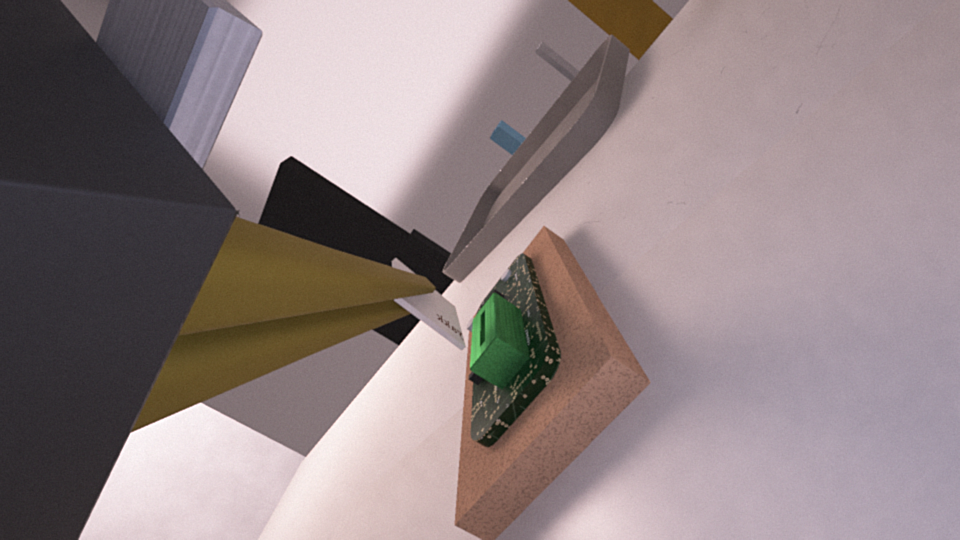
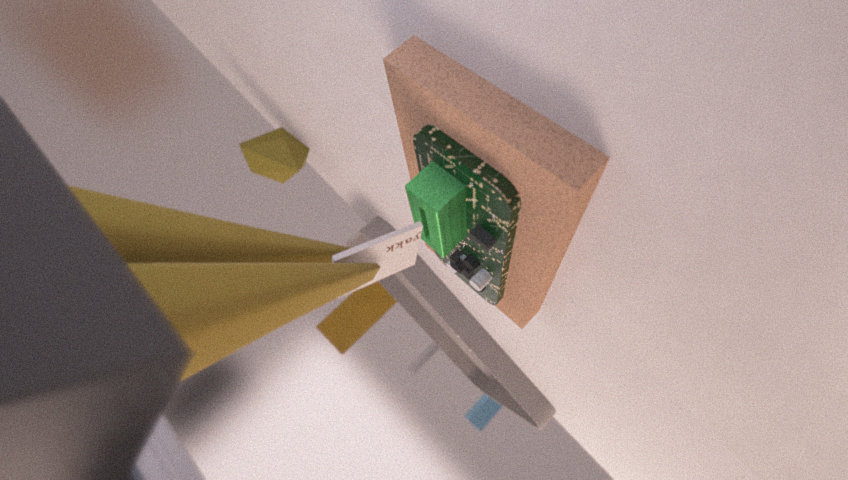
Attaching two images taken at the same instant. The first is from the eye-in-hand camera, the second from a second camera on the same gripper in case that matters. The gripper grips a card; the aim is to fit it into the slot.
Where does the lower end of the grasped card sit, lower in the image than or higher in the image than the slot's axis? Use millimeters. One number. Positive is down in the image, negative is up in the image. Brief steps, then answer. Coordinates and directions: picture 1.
Leading end at (458, 327), slot at (482, 327)
Gap along the axis ≈ 7.9 mm
Pushed straight in, it lands at (476, 338)
Its miss has a component of 13.1 px down in the image
Scale that way ≈ 2.71 px/mm
Offset = 13.1 / 2.71 = 4.8 mm
Answer: 4.8
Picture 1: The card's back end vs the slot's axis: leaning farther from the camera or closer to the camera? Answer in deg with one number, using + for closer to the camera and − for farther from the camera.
21
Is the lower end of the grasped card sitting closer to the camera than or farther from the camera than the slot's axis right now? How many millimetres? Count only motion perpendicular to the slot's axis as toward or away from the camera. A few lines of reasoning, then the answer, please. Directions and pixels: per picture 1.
Picture 1: leading end at (458, 327), slot at (482, 327)
Picture 2: leading end at (417, 243), slot at (425, 225)
Let g be the gap along the axis, d the offset away from picture 1's camera, and s the offset downward in picture 1
s ≈ 4.8 mm
In picture 1 it looks 7.4 mm out along the axis: 0.96 g + 0.26 d = 7.4
In picture 2 it looks 2.9 mm across the axis (down is positive): 0.75 d + 0.67 s = 2.9
Solving: g = 7.8 mm, d = -0.4 mm
Answer: closer, 0.4 mm
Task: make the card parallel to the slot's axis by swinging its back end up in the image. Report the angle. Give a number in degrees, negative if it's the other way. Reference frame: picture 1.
-5
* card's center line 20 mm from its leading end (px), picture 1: (420, 297)
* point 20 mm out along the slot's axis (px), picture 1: (437, 298)
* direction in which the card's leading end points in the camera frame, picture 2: [0.85, -0.36, 0.39]
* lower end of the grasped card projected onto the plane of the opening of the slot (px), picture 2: (432, 229)
